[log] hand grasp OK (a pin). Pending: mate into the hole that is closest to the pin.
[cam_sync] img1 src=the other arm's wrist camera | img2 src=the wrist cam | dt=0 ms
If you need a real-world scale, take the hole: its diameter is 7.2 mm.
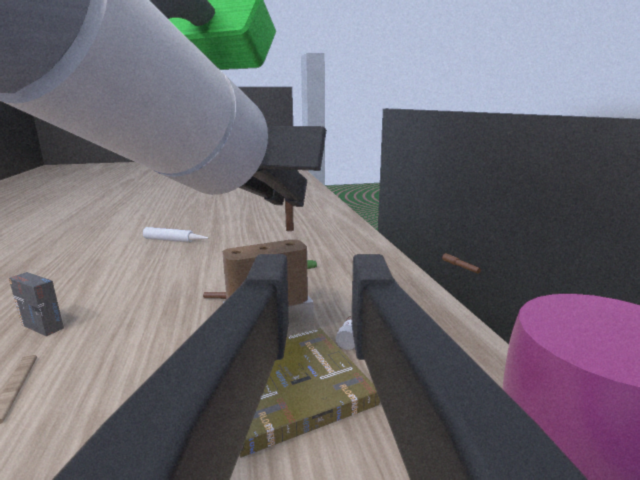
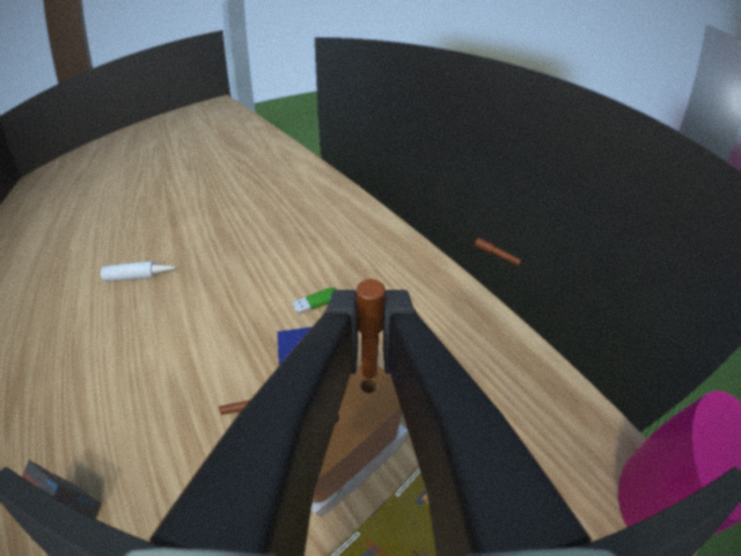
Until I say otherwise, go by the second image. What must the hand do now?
It's lined up and straight, so push it straight in.
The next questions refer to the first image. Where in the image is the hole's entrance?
[290, 243]
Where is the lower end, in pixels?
[289, 230]
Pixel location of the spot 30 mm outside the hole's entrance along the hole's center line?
[288, 208]
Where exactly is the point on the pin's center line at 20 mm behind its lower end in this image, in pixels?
[289, 206]
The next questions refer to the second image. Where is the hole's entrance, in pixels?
[368, 385]
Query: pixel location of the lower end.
[369, 372]
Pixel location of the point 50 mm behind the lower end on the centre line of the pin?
[370, 290]
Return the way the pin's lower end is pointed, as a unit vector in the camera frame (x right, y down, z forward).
[-0.01, 0.72, 0.69]
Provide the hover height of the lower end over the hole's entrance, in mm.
12 mm
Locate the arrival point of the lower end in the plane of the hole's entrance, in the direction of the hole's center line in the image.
[369, 385]
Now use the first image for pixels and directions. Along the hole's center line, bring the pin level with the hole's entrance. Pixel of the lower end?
[290, 243]
